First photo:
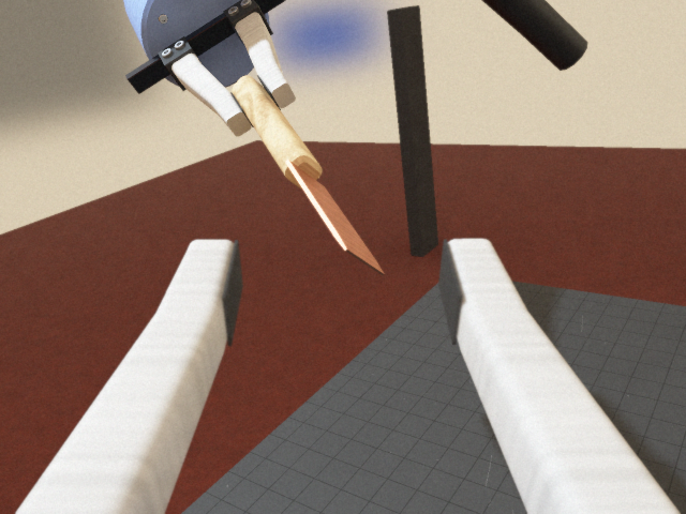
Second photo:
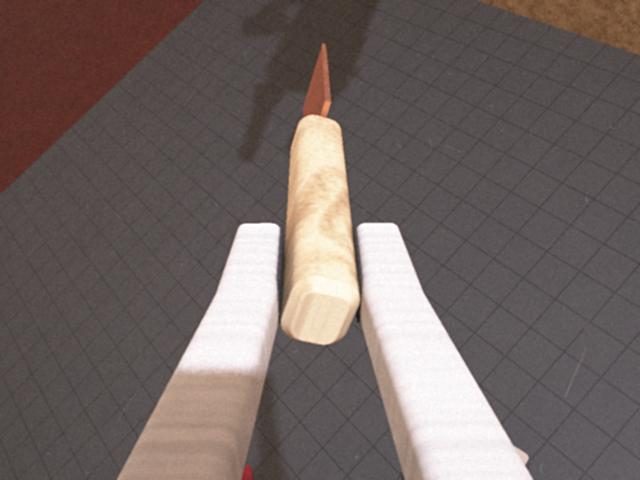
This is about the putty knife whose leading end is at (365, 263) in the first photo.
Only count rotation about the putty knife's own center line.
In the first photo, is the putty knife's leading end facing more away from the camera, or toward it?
Toward
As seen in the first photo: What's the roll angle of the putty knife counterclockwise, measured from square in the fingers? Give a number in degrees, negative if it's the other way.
17
